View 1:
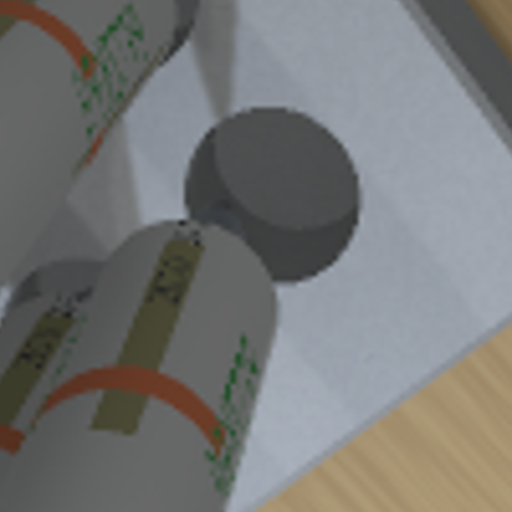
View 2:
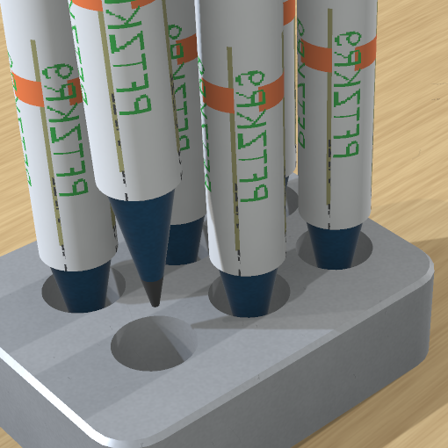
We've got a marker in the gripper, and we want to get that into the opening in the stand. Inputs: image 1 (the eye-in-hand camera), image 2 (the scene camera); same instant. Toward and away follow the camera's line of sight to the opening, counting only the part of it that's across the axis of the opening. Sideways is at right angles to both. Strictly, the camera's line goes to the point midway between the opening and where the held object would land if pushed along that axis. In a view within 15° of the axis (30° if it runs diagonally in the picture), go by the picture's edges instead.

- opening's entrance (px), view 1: [272, 197]
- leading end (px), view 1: [224, 208]
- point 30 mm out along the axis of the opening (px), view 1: [231, 284]
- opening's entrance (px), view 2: [154, 342]
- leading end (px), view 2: [155, 304]
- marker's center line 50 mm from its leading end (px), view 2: [127, 85]
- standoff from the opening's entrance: 6.7 mm
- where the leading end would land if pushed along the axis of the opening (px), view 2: [157, 330]
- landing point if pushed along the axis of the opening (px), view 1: [233, 190]
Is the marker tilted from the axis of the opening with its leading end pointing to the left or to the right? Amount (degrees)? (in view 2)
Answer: right, 1.5°
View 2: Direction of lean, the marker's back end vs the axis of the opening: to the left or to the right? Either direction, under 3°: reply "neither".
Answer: neither
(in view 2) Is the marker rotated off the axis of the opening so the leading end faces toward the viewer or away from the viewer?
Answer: away
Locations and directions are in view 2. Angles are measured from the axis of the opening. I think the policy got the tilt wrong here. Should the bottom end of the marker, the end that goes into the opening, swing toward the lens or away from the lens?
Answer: toward
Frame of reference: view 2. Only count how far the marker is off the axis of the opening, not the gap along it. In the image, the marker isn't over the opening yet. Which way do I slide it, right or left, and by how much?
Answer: Left, 0.8 mm
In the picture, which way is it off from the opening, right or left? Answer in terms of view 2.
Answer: right
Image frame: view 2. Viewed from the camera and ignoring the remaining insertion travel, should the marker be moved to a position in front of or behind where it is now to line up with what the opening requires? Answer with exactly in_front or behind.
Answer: in_front
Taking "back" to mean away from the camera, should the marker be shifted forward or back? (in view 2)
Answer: forward
